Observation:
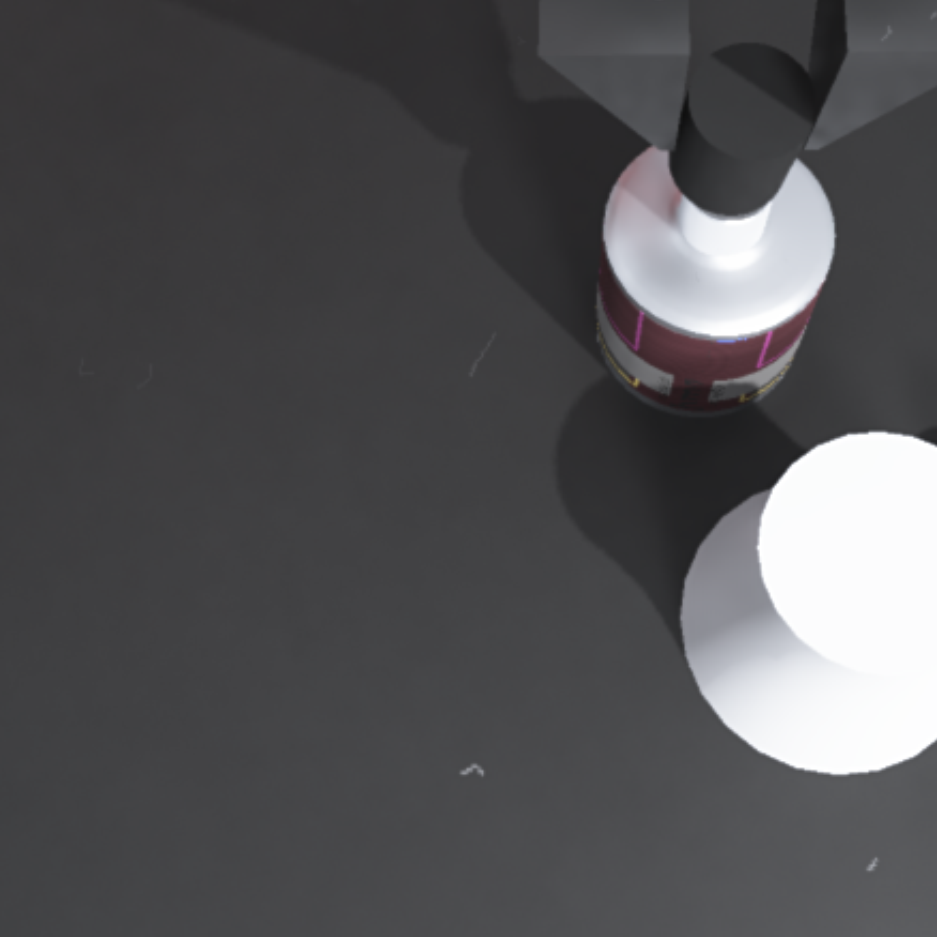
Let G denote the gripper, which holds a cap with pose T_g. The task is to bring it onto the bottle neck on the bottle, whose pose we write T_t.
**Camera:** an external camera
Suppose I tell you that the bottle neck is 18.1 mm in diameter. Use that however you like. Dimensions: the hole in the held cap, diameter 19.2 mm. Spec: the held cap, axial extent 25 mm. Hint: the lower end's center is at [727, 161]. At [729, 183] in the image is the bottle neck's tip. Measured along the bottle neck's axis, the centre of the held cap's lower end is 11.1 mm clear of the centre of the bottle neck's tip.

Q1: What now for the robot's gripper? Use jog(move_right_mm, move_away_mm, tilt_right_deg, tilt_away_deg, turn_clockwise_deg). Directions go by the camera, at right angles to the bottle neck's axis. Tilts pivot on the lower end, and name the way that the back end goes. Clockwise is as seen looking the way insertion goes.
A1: jog(1.5, 1.6, -5, 4, 0)

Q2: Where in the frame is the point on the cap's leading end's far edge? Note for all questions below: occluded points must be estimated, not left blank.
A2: [739, 108]

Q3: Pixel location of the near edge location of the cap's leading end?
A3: [714, 214]

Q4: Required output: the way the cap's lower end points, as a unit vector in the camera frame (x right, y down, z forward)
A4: [-0.04, 0.26, 0.97]

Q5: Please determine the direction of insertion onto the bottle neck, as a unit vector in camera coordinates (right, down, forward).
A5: [0.03, 0.34, 0.94]

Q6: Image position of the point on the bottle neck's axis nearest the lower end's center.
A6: [736, 155]

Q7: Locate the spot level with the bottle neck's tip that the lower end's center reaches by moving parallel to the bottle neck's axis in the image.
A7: [721, 188]
